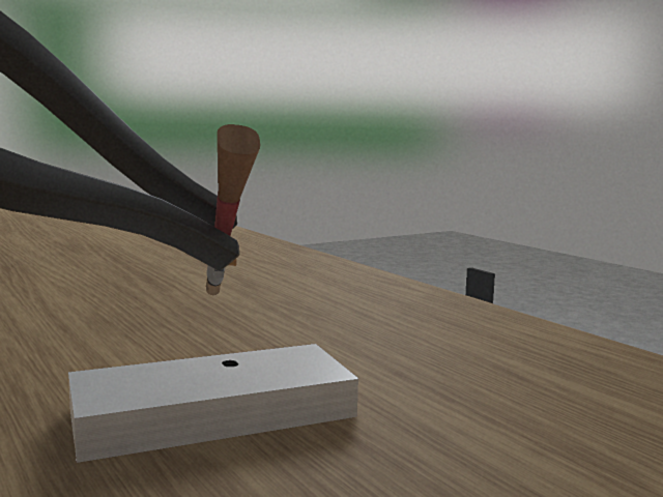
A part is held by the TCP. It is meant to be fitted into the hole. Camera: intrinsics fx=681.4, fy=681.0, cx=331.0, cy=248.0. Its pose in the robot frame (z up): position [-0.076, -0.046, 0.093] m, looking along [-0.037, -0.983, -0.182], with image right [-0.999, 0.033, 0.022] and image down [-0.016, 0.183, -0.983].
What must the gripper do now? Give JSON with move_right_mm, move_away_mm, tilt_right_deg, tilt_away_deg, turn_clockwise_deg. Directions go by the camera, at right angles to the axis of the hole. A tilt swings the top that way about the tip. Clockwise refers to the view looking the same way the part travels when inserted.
{"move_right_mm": 5.6, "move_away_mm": -7.9, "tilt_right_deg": -7, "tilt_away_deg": 34, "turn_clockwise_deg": -10}
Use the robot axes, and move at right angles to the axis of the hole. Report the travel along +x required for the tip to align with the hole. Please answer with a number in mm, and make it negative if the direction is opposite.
-6.6
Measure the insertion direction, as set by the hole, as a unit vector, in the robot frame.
[0.00, 0.00, -1.00]
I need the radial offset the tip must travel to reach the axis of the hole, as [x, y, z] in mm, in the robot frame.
[-6.6, 7.2, 0.0]
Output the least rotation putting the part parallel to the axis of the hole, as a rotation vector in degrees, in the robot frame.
[33, 12, 0]
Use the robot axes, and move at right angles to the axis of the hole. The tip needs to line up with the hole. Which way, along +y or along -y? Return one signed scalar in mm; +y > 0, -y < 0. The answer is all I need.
7.2
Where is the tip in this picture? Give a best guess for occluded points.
(212, 288)
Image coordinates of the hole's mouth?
(230, 363)
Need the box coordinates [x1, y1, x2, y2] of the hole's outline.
[221, 360, 238, 367]
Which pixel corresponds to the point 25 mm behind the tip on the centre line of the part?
(221, 235)
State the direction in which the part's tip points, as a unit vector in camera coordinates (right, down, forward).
[-0.23, 0.71, 0.67]
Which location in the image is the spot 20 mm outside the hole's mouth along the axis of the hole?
(229, 305)
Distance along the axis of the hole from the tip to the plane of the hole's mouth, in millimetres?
23.8 mm
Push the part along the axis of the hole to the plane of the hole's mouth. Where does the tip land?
(213, 356)
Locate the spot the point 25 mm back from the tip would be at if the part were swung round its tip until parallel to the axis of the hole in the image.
(211, 214)
